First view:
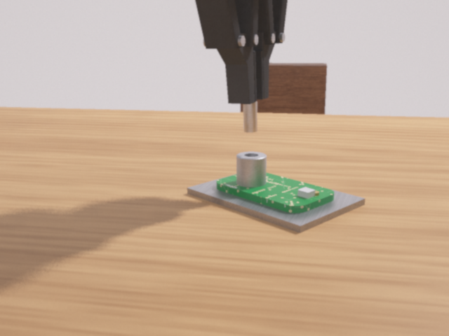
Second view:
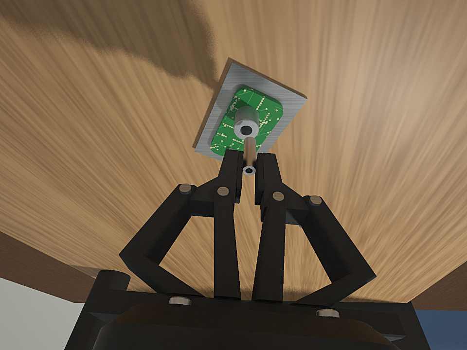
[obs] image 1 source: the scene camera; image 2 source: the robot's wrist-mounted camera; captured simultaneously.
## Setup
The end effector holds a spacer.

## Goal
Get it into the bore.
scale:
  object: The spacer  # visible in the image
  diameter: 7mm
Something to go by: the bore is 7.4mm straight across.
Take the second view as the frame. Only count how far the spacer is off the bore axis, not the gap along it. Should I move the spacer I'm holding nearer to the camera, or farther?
I should move it farther.
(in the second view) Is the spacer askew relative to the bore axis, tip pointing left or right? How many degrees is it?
0 deg
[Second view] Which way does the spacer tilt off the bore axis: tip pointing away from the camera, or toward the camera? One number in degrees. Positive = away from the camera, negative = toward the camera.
2
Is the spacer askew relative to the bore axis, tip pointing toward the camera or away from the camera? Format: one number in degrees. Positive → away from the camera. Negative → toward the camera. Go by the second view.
2
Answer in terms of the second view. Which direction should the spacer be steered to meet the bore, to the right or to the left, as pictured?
It should be steered to the left.
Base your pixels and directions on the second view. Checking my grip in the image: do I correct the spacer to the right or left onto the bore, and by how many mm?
Left, 2.4 mm
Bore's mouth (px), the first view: (251, 155)
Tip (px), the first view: (250, 131)
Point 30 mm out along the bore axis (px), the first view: (251, 96)
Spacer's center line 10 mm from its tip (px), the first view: (250, 111)
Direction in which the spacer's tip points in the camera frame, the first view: [0.04, 0.97, 0.26]
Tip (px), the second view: (249, 141)
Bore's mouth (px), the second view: (246, 130)
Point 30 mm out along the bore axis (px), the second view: (244, 166)
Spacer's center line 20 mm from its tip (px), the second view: (249, 166)
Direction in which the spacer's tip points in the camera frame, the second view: [0.06, -0.72, 0.69]
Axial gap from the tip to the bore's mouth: 11.8 mm
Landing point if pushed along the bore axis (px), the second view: (250, 128)
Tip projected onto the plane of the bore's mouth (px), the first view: (250, 153)
